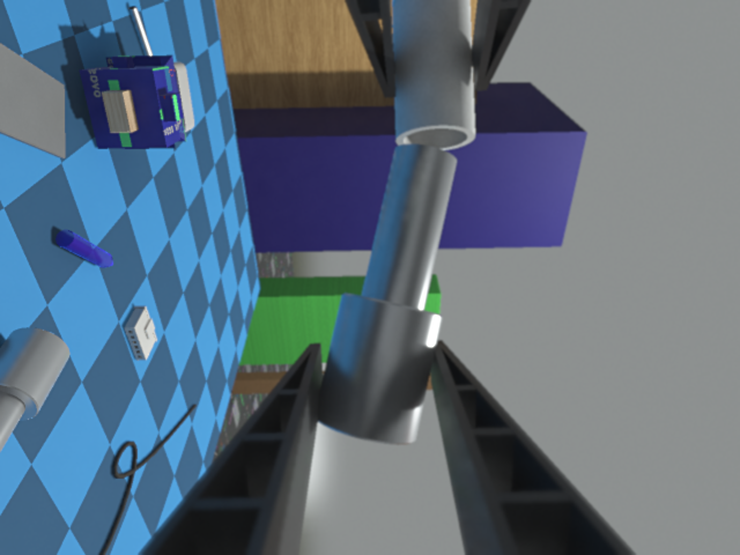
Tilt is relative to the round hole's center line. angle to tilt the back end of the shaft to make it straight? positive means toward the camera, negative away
-3°
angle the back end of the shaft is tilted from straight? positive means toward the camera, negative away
+3°
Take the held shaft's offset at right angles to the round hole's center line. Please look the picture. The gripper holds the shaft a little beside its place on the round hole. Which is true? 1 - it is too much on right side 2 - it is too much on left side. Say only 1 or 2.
2
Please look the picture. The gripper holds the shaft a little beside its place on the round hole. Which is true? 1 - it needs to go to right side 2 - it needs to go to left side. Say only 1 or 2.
1
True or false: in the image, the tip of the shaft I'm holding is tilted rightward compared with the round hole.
True
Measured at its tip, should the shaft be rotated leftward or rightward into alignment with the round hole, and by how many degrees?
Leftward, 14°
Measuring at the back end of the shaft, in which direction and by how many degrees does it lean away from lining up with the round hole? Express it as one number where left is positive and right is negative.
+14°
